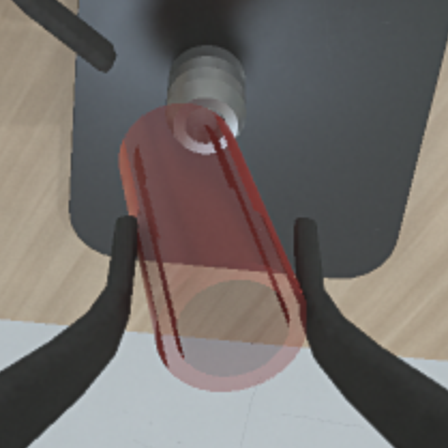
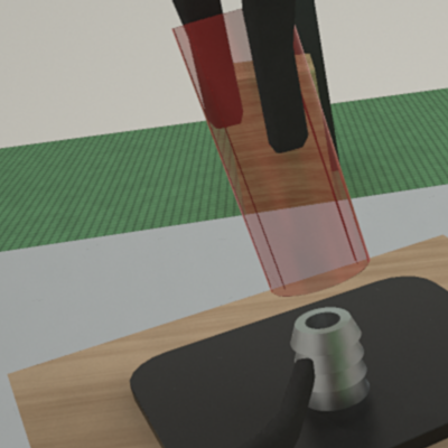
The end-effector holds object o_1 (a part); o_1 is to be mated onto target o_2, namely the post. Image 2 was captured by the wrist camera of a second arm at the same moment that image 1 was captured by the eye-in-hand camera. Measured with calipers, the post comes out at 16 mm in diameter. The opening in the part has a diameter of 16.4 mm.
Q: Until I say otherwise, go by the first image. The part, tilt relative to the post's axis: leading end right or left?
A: left
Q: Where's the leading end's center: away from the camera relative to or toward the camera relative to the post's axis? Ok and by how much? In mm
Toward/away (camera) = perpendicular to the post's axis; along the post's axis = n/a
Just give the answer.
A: toward, 1 mm
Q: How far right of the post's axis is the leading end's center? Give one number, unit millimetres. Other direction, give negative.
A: -5
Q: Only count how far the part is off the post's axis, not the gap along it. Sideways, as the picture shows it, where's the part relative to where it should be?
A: Too far left
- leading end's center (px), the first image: (178, 157)
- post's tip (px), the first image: (205, 126)
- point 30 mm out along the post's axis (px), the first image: (203, 214)
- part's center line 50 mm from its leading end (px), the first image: (227, 313)
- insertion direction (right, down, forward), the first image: [0.03, -0.54, 0.84]
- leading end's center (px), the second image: (320, 274)
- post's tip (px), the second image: (322, 320)
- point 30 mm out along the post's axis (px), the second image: (299, 192)
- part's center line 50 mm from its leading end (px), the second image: (236, 33)
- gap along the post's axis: 13 mm
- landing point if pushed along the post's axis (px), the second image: (330, 328)
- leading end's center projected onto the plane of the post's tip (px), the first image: (180, 122)
